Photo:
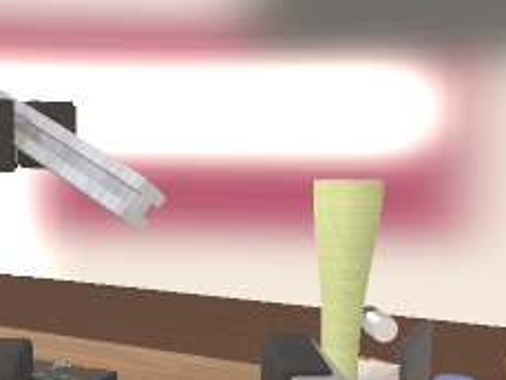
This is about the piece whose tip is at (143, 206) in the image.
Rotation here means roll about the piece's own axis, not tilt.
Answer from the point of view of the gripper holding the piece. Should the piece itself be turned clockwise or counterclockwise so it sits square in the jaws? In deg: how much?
29.9 degrees clockwise
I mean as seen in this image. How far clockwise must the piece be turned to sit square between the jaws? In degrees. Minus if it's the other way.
-29.9
